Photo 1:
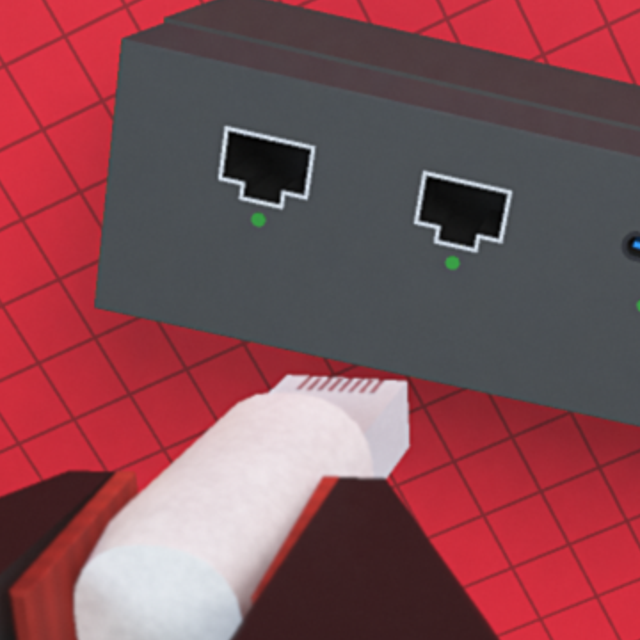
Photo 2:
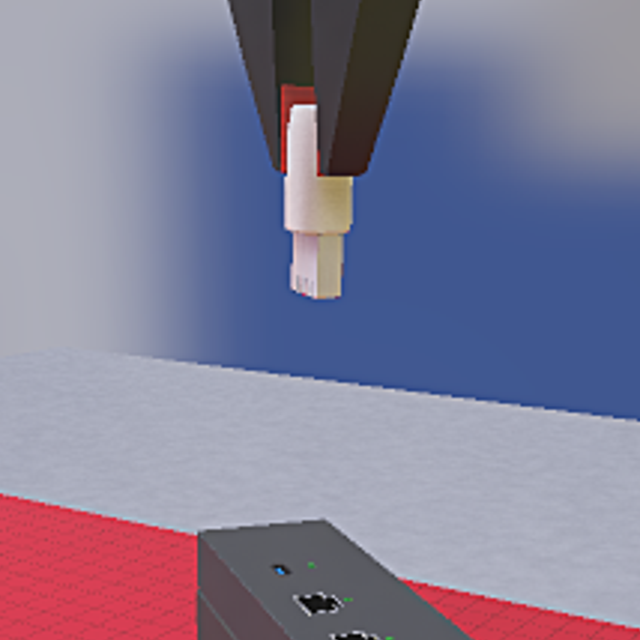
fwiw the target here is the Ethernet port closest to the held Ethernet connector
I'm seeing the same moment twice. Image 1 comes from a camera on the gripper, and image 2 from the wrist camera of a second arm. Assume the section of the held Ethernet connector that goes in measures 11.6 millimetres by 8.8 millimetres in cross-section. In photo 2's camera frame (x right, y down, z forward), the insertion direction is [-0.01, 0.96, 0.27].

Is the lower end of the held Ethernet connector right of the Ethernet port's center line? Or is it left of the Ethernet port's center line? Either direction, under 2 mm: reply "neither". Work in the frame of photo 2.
neither
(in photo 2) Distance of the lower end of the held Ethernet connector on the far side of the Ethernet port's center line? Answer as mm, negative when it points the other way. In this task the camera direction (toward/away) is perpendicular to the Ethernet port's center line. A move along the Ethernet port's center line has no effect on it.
+1.3
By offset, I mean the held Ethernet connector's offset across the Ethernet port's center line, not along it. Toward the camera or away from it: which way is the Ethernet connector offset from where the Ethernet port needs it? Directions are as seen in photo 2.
Away
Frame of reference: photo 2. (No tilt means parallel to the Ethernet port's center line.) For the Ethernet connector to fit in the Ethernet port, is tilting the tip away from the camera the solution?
No
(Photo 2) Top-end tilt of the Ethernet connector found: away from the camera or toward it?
The top end is tilted 4° toward the camera.
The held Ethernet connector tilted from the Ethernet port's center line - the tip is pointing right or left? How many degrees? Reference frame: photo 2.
1° left
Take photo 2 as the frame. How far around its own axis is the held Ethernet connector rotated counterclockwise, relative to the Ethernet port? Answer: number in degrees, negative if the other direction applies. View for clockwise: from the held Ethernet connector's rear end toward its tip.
+12
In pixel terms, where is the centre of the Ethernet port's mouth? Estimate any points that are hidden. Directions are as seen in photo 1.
[463, 207]
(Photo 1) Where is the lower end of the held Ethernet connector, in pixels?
[349, 409]
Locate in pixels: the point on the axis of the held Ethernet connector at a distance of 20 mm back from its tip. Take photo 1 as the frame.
[275, 494]
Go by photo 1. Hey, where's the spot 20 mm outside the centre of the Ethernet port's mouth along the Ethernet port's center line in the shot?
[439, 244]
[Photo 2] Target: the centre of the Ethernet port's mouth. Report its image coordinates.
[315, 603]
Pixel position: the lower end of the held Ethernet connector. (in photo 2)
[315, 293]
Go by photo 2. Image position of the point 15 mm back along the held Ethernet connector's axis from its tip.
[317, 230]
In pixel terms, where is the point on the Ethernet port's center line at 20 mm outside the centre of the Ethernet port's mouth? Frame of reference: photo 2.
[316, 528]
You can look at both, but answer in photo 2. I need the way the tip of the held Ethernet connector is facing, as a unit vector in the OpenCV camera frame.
[-0.04, 0.94, 0.34]
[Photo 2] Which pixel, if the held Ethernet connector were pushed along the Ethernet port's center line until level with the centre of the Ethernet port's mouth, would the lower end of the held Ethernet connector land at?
[314, 602]
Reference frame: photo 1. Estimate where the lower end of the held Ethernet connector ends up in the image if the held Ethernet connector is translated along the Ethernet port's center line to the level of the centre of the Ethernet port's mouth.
[472, 210]
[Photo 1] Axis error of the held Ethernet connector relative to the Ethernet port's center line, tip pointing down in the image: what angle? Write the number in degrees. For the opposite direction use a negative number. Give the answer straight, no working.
+1
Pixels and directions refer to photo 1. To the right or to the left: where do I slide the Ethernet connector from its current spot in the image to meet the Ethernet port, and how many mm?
To the left, 1.3 mm
